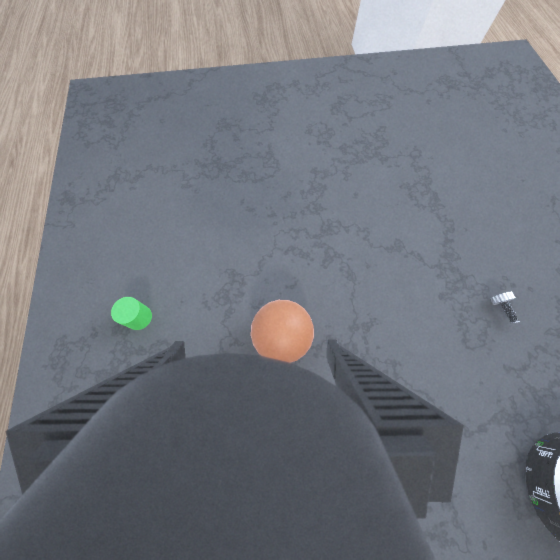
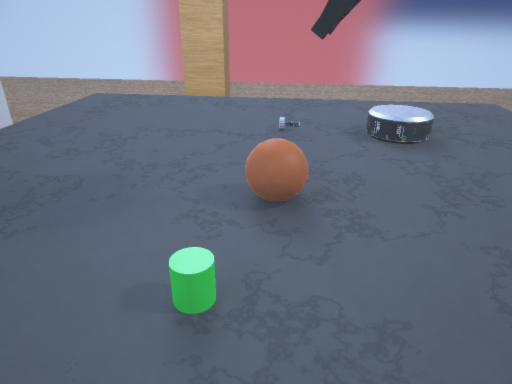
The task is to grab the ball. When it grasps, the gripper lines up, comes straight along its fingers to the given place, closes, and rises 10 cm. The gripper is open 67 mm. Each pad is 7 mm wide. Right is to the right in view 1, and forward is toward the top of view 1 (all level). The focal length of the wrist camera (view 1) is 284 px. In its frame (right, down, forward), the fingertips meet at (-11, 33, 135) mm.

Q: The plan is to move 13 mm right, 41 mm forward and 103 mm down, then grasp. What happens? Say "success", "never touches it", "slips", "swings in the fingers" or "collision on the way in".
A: success

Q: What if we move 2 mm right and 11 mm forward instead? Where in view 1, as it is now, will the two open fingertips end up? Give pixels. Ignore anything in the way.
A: (191, 327) and (328, 326)

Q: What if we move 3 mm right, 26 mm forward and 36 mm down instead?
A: (212, 316) and (319, 315)

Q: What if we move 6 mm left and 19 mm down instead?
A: (184, 355) and (309, 353)

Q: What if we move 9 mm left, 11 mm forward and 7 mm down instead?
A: (174, 329) and (305, 328)

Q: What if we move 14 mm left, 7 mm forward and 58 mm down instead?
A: (191, 351) and (291, 350)

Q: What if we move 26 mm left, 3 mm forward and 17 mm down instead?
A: (146, 349) and (272, 347)

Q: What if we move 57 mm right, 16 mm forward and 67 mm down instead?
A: (296, 339) and (389, 338)

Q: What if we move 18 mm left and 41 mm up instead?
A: (96, 333) and (294, 331)
